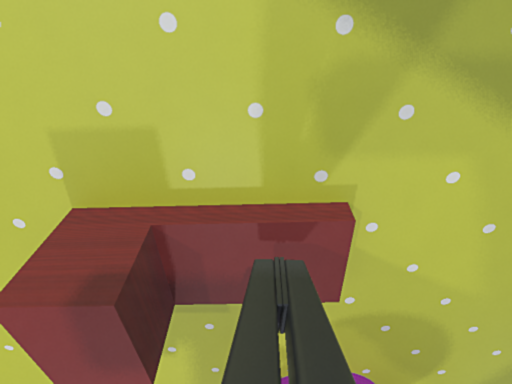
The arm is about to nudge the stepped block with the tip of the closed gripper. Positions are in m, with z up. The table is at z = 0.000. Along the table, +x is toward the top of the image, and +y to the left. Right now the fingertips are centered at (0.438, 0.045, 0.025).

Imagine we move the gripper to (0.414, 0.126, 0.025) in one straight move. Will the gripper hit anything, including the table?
Yes.
